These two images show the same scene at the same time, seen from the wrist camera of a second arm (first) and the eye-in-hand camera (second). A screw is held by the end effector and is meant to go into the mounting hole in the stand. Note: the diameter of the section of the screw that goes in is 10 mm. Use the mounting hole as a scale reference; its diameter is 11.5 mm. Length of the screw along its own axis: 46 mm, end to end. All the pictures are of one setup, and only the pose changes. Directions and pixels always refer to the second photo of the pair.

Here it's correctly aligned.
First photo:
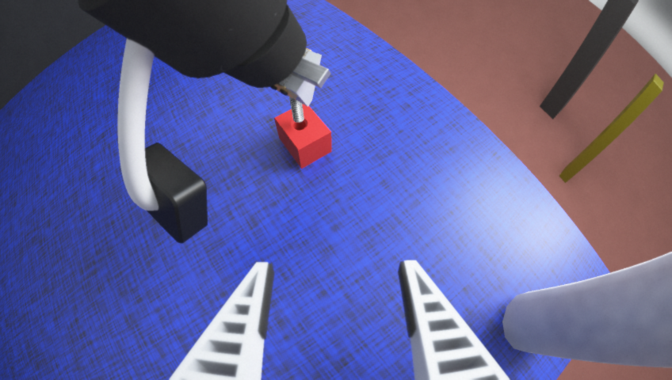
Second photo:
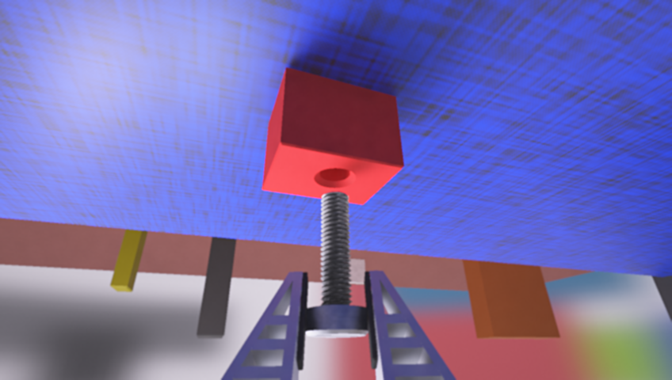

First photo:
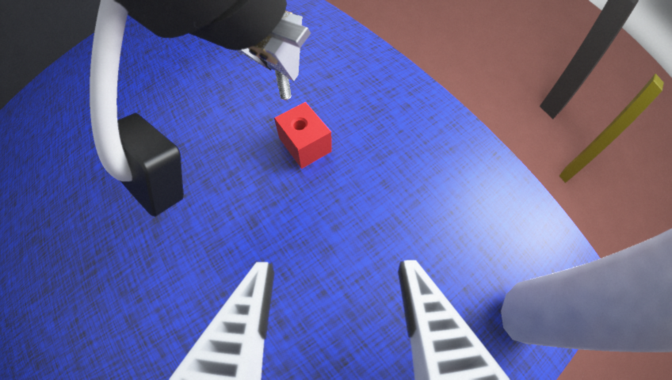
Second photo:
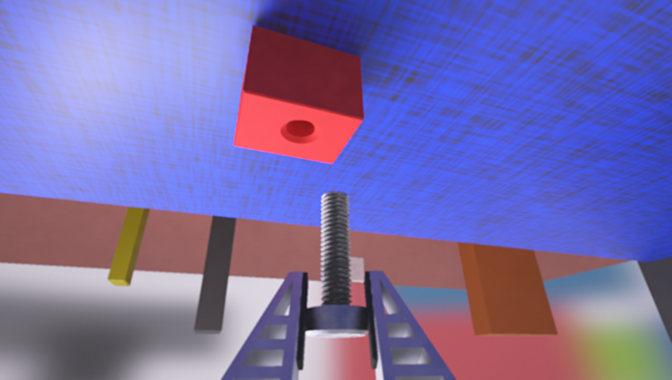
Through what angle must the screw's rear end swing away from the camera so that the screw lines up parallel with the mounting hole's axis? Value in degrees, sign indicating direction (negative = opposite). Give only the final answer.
0.0
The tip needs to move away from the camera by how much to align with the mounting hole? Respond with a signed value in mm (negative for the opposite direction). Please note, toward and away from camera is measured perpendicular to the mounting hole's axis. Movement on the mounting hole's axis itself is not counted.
-1.1
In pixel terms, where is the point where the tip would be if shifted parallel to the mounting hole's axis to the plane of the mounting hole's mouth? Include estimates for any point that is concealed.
(334, 135)
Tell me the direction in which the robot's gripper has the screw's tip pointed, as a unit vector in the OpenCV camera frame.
[-0.01, -0.89, 0.45]

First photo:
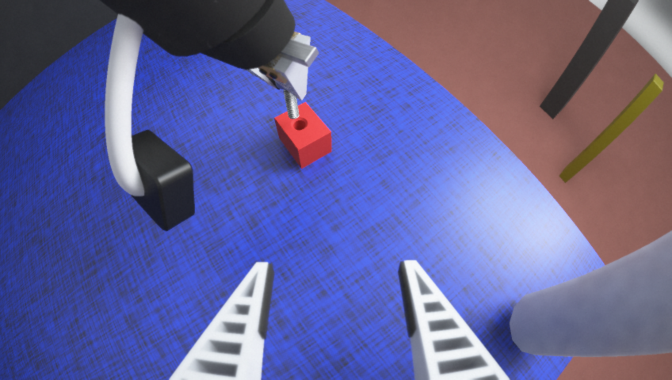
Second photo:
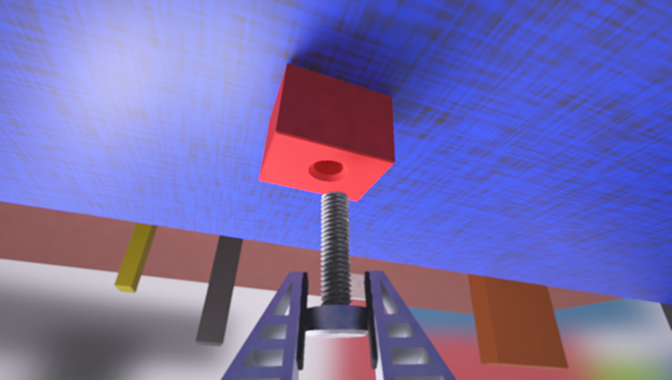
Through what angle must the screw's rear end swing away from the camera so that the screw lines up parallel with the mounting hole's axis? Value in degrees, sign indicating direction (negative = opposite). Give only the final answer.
-2.3
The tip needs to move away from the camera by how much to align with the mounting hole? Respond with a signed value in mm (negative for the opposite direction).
2.2
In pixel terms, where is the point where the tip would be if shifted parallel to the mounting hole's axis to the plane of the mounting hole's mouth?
(336, 168)
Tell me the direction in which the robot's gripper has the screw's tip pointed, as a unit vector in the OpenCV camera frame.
[-0.01, -0.89, 0.45]

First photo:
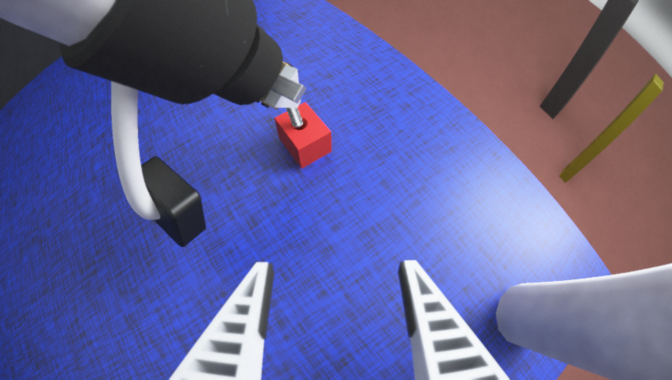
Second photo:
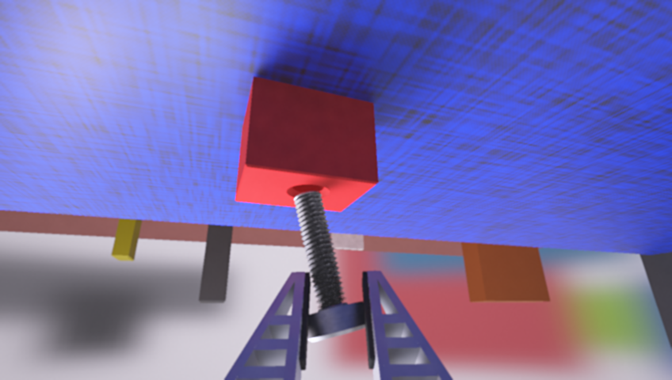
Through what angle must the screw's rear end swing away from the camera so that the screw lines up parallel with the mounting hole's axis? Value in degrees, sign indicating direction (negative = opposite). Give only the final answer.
1.3
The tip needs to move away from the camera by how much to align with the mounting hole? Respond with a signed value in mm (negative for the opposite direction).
1.8
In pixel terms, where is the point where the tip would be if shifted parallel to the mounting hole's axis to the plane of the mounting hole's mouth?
(307, 190)
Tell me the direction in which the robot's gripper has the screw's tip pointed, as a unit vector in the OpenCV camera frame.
[-0.24, -0.91, 0.35]
